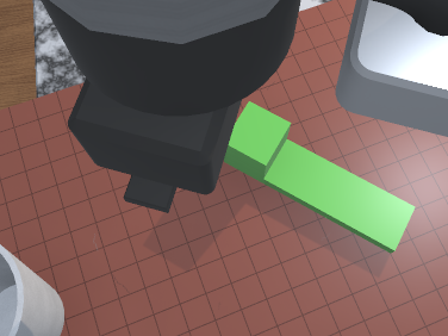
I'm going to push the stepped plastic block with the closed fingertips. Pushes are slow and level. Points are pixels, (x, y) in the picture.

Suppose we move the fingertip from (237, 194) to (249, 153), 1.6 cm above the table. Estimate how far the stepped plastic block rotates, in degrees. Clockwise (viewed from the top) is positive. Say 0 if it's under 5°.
16
